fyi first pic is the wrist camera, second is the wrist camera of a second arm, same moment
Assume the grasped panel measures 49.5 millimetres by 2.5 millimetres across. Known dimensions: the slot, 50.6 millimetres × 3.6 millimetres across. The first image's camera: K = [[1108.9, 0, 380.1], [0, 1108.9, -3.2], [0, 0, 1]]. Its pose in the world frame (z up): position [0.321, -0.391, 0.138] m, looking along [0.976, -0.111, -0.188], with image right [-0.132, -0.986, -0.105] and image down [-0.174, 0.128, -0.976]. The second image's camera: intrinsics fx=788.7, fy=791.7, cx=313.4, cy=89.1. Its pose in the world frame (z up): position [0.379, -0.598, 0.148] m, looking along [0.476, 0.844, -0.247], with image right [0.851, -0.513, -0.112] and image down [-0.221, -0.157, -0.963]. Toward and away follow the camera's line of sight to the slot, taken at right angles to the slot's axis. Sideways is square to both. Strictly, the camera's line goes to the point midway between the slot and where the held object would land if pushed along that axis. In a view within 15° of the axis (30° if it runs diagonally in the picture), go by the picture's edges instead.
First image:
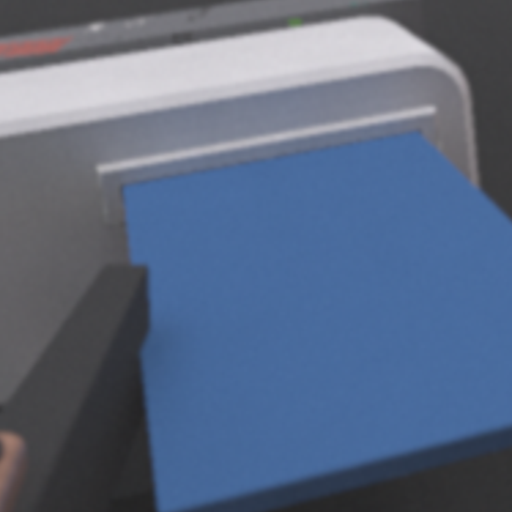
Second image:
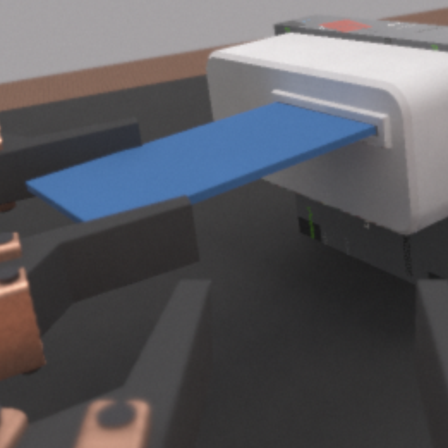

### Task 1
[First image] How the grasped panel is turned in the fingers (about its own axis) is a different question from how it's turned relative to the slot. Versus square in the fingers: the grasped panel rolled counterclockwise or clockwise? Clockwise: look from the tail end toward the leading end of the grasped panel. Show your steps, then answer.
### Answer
Across its leading end, its midline runs from (123,192) to (418,137)
Square in the fingers, that would run from (122,177) to (419,152)
So it's rolled about 6° counterclockwise
Answer: counterclockwise
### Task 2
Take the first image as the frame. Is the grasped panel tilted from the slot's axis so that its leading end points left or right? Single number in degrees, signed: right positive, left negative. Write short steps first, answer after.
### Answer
Leading end at (275,164)
50 mm back along its center line: (344,290)
If it were straight, that would be at (341,287)
The difference has a component of 1.0 px right
At about 8.27 px/mm, that's 1.0 / 8.27 = 0.1 mm
Its tail end leans asin(0.1 / 50) = 0° that way
Answer: 0
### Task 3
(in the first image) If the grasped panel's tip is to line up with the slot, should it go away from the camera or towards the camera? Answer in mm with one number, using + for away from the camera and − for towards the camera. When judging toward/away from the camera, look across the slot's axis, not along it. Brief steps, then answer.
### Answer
The first image: leading end at (275,164), slot at (276,166)
The second image: leading end at (322,116), slot at (323,117)
Let g be the gap along the axis, d the offset away from the first image's camera, and s the offset to the right in the first image
s ≈ 0.1 mm
In the first image it looks -0.4 mm out along the axis: 0.34 g + 0.94 d = -0.4
In the second image it looks 0.2 mm out along the axis: 0.82 g + 0.01 d - 0.58 s = 0.2
Solving: g = 0.3 mm, d = -0.5 mm
Answer: 0.5
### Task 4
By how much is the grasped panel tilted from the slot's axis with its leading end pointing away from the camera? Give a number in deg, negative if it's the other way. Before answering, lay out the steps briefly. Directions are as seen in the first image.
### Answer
If it were straight, the grasped panel would be seen about 20° from end-on
It's seen about 20° from end-on
Its tail end leans 20 - 20 = 0°
Answer: 0
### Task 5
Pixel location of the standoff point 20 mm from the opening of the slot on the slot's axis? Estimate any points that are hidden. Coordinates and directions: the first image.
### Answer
(298,207)
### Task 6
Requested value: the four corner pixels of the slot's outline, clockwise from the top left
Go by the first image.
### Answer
(119,185), (421,129), (423,149), (123,205)
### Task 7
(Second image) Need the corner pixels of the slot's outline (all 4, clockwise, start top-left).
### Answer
(277,101), (377,125), (378,137), (278,111)
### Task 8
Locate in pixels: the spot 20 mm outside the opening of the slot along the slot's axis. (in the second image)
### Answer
(272,135)
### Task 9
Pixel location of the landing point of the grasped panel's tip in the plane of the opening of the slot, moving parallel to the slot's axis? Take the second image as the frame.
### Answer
(323,116)
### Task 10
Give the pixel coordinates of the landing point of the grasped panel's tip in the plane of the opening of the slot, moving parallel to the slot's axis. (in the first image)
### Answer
(275,163)
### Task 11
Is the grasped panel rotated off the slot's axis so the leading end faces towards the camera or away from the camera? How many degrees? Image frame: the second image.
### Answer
0°
